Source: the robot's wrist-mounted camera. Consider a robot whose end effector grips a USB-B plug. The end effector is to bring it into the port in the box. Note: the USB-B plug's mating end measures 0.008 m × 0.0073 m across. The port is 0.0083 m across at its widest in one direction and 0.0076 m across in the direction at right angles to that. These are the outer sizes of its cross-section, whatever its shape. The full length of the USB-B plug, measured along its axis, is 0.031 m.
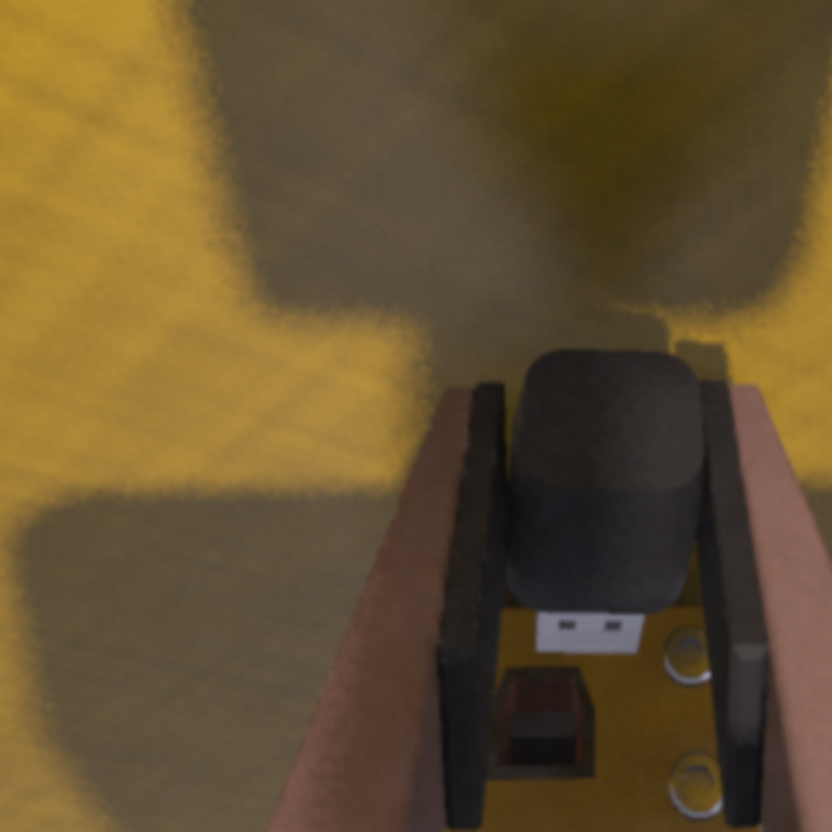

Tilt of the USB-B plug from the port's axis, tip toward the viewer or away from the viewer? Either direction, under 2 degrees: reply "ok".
ok
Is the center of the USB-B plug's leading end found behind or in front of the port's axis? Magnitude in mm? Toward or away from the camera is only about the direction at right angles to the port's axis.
1 mm in front
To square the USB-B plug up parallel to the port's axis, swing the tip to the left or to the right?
Right
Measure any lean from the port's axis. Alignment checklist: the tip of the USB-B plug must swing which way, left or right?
right
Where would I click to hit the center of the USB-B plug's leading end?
(586, 605)
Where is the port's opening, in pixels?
(541, 721)
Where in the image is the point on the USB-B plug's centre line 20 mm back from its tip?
(601, 492)
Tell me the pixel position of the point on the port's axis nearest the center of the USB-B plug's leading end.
(529, 597)
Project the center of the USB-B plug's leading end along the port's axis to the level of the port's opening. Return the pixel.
(589, 728)
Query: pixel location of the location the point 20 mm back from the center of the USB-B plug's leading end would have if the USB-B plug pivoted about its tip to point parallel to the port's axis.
(583, 491)
